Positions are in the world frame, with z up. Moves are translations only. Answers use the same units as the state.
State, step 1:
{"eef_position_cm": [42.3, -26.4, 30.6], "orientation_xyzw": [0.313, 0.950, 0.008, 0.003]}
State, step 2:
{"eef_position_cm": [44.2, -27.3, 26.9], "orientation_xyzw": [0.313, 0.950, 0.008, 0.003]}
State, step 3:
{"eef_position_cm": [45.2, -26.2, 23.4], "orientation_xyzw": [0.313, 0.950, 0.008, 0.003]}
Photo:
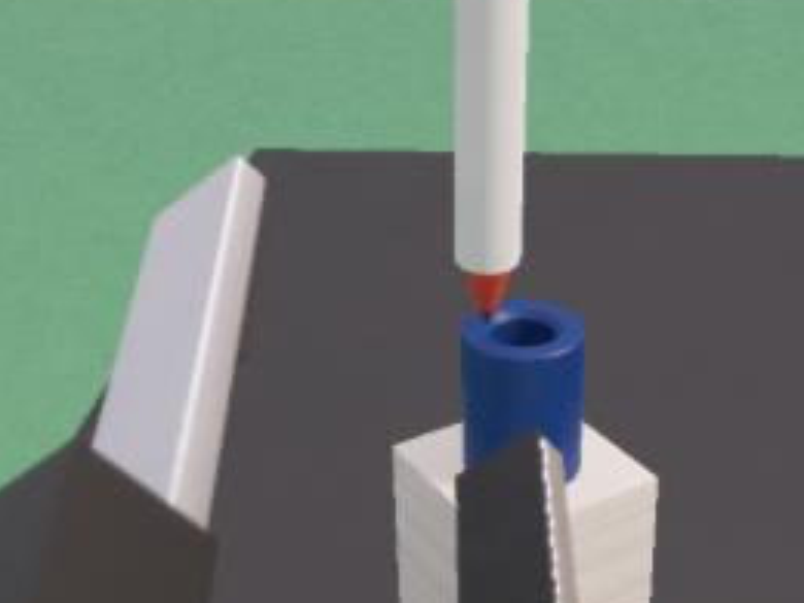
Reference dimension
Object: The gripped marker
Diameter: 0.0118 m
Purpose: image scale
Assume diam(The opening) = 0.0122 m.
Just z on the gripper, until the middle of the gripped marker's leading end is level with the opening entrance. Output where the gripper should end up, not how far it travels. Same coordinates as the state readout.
[45.2, -26.2, 23.4]
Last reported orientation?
[0.313, 0.950, 0.008, 0.003]
